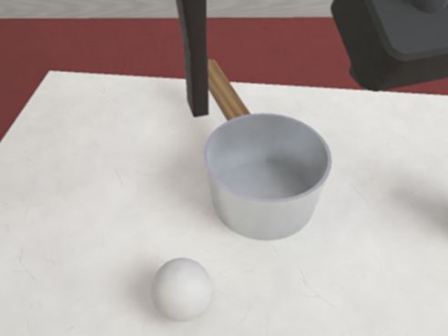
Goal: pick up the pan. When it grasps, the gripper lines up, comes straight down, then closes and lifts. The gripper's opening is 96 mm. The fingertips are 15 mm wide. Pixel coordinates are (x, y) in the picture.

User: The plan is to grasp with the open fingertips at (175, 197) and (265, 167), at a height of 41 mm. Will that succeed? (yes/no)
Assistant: yes
